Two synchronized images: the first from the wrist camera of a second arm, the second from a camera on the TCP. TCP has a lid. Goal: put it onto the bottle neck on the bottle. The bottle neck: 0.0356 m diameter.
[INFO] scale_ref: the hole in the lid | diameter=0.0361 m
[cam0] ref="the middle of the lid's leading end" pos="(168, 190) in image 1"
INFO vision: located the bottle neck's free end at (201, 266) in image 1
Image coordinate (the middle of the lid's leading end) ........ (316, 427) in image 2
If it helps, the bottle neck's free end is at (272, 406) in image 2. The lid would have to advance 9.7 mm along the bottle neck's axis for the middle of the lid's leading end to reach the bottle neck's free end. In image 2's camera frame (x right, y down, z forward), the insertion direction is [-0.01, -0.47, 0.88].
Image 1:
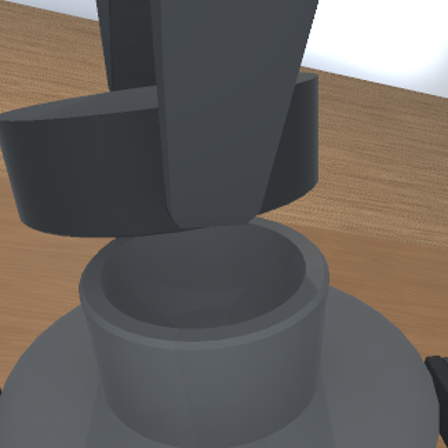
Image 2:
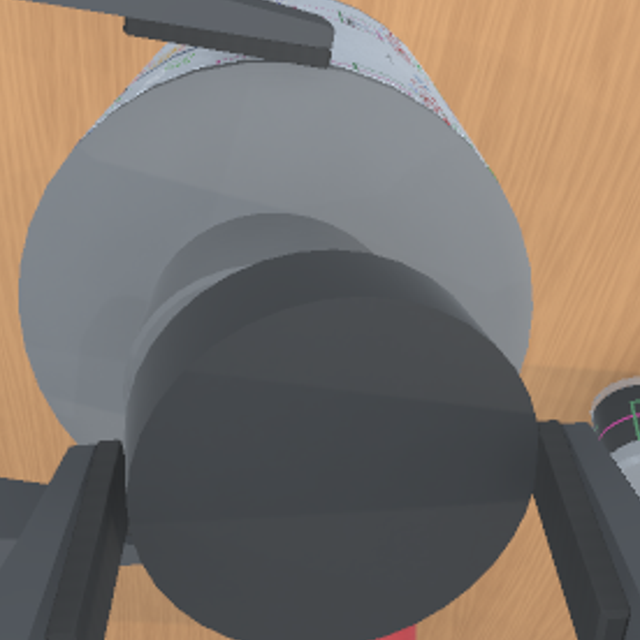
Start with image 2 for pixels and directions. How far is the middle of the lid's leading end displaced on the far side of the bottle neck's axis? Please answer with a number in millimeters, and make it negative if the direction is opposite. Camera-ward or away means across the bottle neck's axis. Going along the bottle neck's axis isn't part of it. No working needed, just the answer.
-3.2
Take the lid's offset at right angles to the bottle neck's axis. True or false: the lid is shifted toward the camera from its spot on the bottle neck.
True
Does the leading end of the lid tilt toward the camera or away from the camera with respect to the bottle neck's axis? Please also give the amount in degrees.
1° away
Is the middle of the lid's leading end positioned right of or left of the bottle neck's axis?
Right
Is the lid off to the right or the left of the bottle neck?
It's off to the right.
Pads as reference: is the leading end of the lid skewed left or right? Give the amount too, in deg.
11° left
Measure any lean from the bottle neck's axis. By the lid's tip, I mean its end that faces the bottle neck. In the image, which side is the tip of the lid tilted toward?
Left
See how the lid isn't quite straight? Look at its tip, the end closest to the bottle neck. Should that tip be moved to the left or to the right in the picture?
Right
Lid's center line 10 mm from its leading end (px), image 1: (157, 112)
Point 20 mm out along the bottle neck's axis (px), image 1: (191, 121)
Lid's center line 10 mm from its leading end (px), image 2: (336, 478)
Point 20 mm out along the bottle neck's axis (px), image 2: (266, 507)
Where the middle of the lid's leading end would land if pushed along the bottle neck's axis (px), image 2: (315, 383)
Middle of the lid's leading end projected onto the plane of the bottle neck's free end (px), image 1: (174, 252)
